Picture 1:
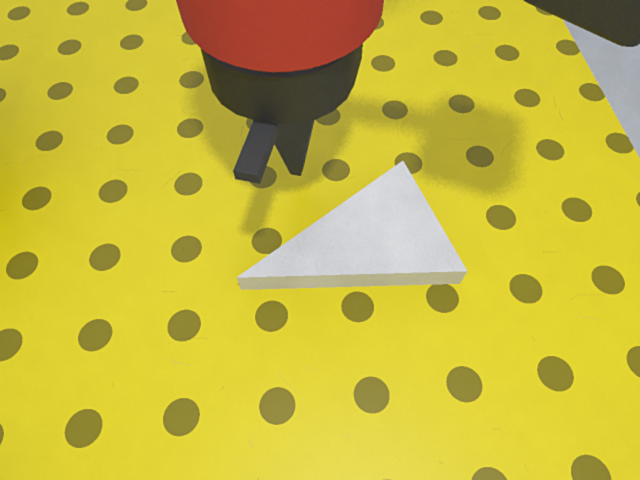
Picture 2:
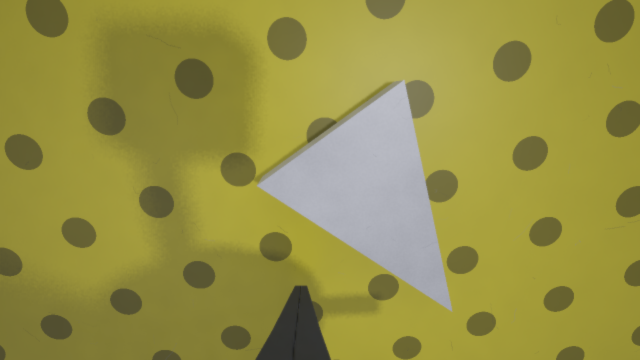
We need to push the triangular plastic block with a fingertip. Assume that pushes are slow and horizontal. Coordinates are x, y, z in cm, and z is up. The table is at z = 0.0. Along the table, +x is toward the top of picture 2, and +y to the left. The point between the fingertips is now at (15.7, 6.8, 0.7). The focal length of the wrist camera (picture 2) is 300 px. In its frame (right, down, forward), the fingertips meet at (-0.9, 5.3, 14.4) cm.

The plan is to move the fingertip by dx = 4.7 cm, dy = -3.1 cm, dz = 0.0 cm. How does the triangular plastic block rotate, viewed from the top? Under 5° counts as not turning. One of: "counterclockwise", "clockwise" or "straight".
straight

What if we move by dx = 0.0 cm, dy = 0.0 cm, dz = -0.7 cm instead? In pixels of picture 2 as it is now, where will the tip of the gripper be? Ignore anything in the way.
(301, 280)

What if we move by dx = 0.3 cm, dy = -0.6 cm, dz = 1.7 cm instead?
(313, 309)
